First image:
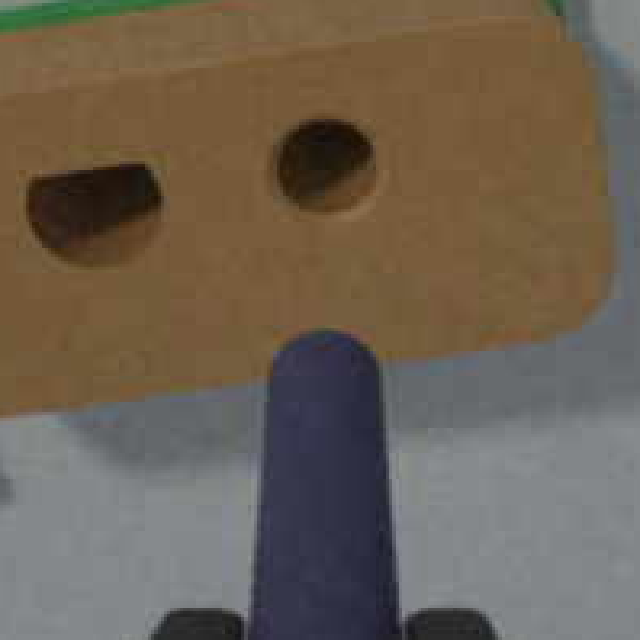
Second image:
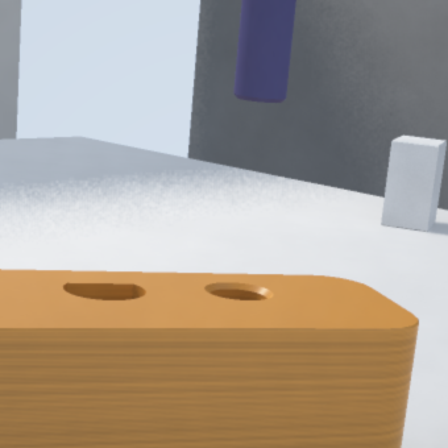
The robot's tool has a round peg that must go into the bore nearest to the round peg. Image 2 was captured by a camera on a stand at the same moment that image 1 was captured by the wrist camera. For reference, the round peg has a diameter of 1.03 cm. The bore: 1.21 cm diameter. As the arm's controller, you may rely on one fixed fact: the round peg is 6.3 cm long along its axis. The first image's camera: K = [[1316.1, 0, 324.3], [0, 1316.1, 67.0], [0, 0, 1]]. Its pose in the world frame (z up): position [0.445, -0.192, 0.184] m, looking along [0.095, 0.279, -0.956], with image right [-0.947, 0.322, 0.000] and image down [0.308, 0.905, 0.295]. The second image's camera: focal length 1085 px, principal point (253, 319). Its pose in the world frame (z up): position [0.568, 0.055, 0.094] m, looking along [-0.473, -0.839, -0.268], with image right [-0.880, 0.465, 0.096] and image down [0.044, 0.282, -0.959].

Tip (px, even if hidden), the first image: (324, 376)
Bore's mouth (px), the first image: (327, 171)
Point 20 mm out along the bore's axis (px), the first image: (327, 242)
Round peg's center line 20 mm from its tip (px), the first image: (324, 512)
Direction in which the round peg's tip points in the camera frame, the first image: [0.00, -0.29, 0.96]
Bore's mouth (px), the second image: (238, 291)
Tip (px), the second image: (259, 100)
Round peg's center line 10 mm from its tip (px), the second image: (264, 47)
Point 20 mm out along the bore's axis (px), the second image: (248, 195)
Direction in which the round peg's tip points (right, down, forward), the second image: [-0.10, 0.96, 0.27]
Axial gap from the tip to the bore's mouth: 39.5 mm
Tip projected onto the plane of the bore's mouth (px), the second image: (240, 296)
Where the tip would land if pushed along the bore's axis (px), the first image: (324, 204)
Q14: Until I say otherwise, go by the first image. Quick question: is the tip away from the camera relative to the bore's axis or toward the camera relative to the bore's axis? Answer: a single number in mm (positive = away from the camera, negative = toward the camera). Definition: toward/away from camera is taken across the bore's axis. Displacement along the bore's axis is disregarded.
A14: 4.2
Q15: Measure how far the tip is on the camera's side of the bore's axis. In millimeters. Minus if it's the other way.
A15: -4.2
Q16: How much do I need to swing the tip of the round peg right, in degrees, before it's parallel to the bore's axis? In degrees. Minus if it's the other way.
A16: 0
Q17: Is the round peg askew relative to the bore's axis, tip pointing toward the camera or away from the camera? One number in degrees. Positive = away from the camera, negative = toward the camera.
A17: 0
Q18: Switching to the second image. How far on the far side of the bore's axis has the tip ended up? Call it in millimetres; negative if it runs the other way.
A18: -4.2
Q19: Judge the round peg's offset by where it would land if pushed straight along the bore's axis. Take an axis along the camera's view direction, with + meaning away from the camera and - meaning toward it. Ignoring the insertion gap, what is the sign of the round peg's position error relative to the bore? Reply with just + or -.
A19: -
